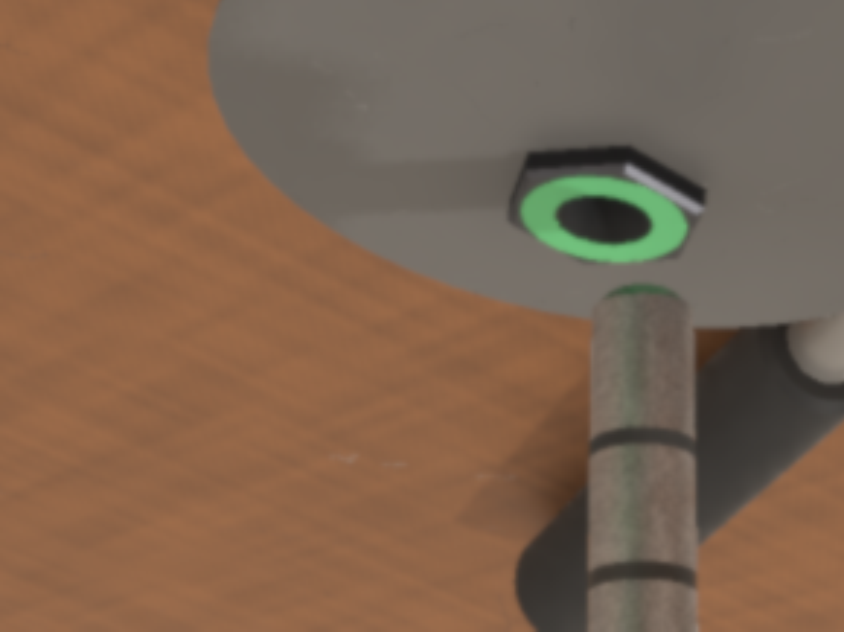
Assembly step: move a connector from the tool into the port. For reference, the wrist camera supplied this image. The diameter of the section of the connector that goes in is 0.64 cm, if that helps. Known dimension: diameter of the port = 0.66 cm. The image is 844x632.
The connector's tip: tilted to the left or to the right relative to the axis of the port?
Left
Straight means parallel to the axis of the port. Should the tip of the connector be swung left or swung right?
It should be swung right.
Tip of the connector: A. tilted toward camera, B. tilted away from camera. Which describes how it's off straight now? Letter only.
A
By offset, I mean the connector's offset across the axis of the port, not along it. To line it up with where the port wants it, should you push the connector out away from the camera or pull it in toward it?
Push out
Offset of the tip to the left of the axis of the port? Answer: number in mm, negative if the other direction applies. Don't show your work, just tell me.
-3.1
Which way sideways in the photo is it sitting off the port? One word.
right
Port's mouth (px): (603, 219)
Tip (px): (642, 297)
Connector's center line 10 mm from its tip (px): (642, 460)
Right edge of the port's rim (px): (652, 226)
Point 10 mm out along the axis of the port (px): (584, 365)
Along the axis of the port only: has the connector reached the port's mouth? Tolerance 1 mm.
No
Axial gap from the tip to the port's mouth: 6.2 mm
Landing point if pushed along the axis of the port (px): (652, 208)
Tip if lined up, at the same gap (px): (592, 308)
